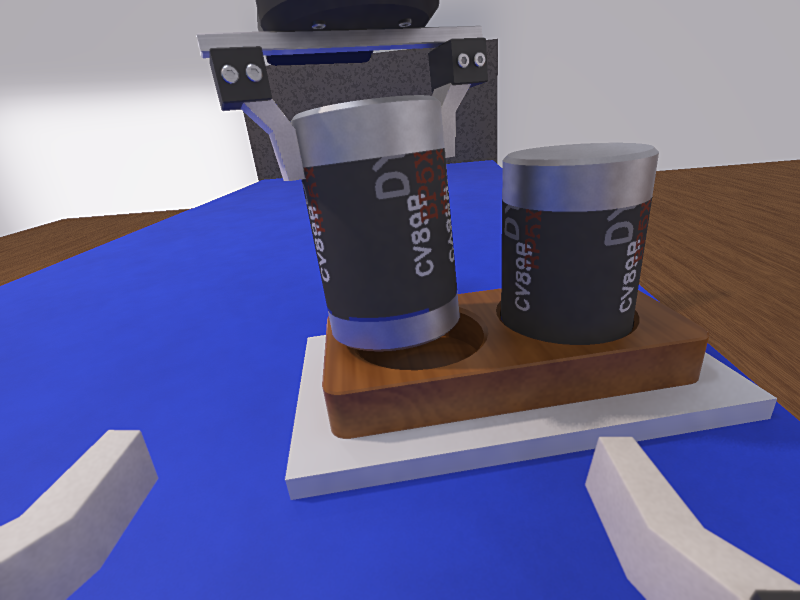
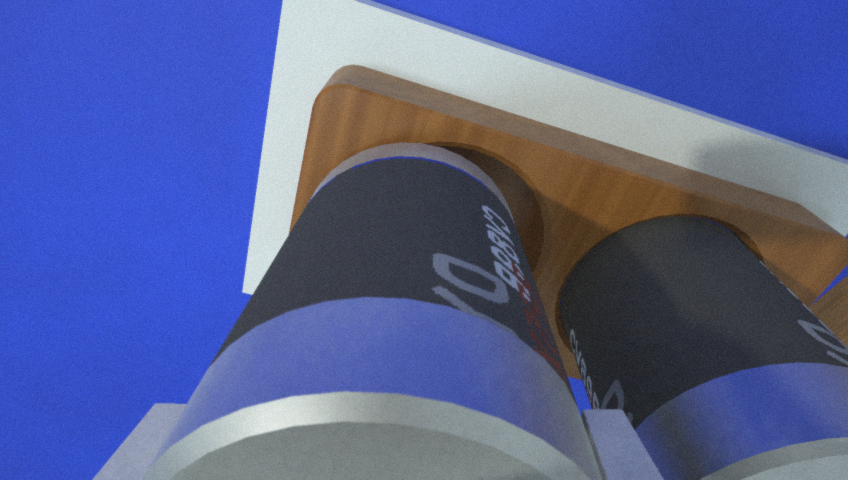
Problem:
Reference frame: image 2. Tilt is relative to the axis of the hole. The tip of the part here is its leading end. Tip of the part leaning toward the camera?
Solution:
No

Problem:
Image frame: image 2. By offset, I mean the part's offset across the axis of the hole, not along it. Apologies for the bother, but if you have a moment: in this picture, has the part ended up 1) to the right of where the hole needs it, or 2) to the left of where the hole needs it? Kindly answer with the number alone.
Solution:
2

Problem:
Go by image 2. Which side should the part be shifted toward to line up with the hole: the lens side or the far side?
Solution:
the far side

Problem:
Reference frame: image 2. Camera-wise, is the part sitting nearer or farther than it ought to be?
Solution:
nearer

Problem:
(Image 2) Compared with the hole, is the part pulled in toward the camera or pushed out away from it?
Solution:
Pulled in
